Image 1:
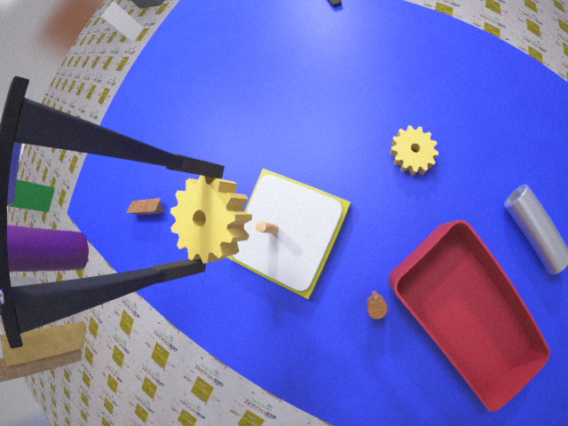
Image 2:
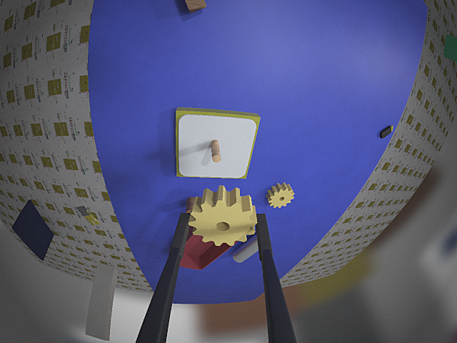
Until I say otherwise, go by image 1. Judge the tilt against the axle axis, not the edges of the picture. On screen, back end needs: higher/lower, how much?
Higher, 7°
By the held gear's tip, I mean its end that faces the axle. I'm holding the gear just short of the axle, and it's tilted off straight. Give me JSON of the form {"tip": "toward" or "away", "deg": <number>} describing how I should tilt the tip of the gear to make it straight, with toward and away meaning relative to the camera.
{"tip": "away", "deg": 7}
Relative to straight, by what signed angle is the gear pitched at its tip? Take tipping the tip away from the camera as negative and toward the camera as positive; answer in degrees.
+7°
